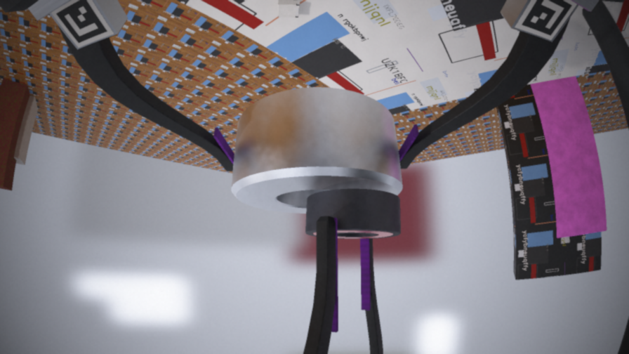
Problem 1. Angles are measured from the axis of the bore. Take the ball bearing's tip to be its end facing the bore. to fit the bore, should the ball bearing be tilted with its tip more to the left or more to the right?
left
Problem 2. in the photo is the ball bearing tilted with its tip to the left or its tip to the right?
right
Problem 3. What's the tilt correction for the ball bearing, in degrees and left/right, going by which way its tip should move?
3° left
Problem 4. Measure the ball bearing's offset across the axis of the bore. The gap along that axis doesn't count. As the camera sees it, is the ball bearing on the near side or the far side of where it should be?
the near side
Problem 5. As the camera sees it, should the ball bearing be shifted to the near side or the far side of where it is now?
the far side
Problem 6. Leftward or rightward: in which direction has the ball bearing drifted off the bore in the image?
Rightward
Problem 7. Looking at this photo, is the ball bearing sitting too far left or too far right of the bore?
It's sitting too far right.
